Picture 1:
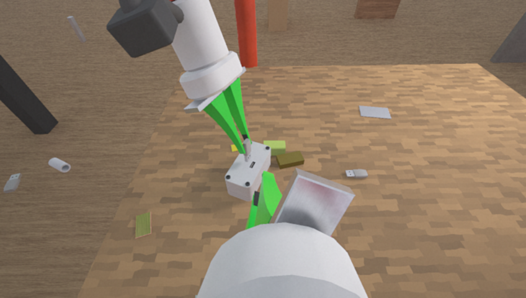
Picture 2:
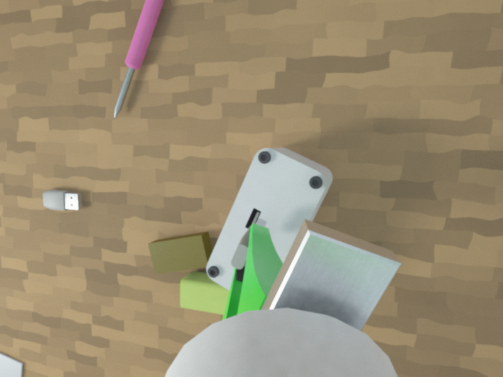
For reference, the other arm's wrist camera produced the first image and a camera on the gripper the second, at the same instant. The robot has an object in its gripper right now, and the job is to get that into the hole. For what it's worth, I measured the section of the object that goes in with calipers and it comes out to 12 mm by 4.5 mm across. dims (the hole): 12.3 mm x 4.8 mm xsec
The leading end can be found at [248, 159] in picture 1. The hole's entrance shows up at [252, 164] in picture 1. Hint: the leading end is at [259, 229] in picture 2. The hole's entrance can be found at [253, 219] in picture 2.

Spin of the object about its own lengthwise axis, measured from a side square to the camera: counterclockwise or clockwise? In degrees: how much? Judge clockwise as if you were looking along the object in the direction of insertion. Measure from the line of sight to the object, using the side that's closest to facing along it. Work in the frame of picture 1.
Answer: Unclear from this view: somewhere between 59 degrees clockwise and 22 degrees clockwise. I'd look again from closer, or from another side.

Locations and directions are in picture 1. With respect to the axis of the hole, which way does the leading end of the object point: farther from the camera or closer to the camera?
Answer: closer

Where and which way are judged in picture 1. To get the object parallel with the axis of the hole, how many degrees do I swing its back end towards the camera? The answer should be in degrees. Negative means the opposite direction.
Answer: 10

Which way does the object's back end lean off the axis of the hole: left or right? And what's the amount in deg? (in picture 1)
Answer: left, 1 degree

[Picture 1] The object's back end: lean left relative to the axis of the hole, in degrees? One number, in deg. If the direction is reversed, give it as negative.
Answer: 1

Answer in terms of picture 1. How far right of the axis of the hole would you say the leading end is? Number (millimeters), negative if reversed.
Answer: -6

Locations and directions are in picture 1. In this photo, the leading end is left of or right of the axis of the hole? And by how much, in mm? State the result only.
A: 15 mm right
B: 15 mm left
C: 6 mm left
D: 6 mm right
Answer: C

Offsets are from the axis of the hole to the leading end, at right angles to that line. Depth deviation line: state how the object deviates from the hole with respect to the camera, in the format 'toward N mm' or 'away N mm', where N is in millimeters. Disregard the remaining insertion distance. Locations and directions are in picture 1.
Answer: away 3 mm

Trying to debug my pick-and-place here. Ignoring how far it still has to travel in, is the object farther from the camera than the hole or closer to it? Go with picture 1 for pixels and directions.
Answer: Farther

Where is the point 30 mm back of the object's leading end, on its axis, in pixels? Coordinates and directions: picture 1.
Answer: [246, 142]

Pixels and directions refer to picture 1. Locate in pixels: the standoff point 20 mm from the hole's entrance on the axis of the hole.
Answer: [251, 155]

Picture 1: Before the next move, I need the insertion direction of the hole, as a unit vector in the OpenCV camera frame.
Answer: [0.01, 0.68, 0.73]

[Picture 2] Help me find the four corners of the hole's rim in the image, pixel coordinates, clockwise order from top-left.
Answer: [253, 207], [261, 211], [252, 231], [244, 227]

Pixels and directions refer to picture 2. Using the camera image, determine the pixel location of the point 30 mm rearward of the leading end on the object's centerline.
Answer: [241, 254]

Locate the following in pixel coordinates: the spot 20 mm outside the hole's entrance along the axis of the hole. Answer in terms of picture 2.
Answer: [240, 227]

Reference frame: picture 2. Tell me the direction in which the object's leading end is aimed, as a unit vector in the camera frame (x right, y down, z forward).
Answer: [0.28, -0.28, 0.92]

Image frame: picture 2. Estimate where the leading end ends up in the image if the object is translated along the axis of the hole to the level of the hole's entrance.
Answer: [263, 225]

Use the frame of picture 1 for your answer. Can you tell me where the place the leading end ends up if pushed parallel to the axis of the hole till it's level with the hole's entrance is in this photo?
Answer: [248, 163]
